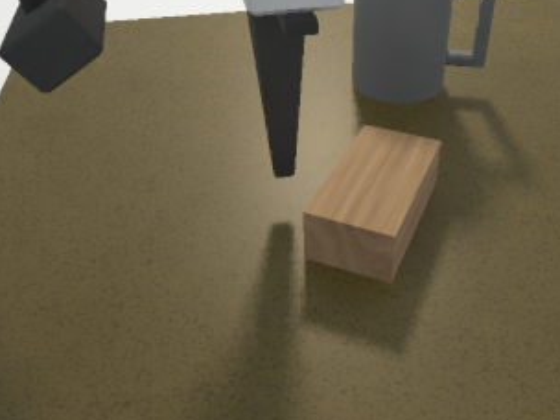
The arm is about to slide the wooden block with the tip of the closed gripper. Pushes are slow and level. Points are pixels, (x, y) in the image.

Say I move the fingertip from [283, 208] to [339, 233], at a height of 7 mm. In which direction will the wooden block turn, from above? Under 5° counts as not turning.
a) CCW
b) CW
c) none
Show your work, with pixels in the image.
In the image, it goes mostly right.
The center of mass is at [376, 196]. Projected to the push's height, it's at [376, 207].
The push's line passes below the center of mass.
Pushing right, below the center of mass, turns it counterclockwise.
Answer: a
